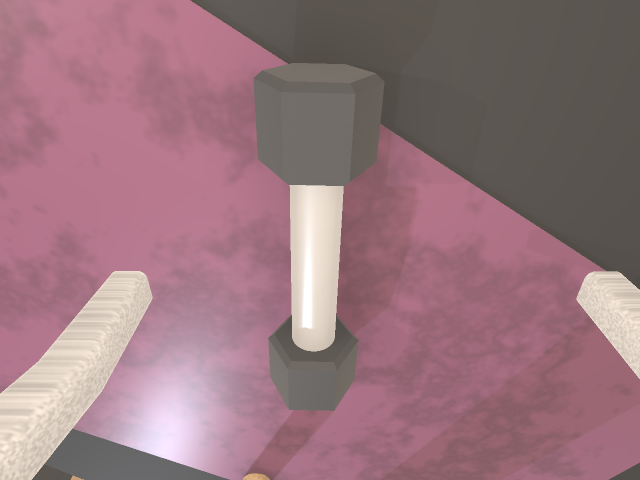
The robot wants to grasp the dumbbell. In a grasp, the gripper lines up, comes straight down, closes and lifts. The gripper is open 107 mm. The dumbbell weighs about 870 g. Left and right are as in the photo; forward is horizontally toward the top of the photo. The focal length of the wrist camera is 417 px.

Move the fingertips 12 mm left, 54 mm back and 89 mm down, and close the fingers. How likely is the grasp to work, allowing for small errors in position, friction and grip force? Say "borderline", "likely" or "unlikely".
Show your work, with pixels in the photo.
Open fingertips: (212, 261) and (427, 261)
Their height above the table: 21 mm
Way in: clear.
The fingers overlap it by 13 mm from their tips.
Width at the pads: 23 mm
Once gripped, the pads press on it head-on.
Weight: about 870 g
Center of mass: (315, 261), 1 mm horizontally from the middle of where it's gripped
The pads can hold that.
Answer: likely

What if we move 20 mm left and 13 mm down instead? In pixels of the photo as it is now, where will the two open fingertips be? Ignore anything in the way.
(95, 258) and (484, 258)
